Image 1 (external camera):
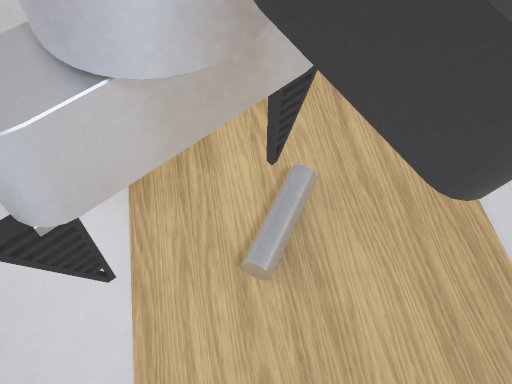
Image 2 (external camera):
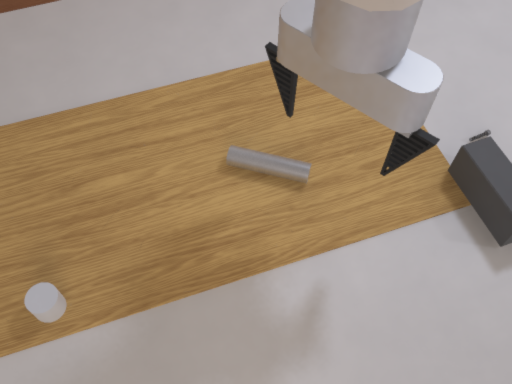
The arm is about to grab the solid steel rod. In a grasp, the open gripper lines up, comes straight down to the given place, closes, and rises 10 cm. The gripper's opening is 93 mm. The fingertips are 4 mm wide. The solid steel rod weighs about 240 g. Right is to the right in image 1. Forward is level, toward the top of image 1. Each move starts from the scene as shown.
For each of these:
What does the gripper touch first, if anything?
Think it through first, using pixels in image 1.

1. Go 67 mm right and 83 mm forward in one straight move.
Path of the gripper's tip: (197, 214) to (322, 91)
Height above the table: 98 mm to 98 mm
Nothing is in the way.
Answer: Nothing

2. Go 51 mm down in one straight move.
Path of the gripper's tip: (197, 214) to (206, 259)
Height above the table: 98 mm to 47 mm
Nothing is in the way.
Answer: Nothing
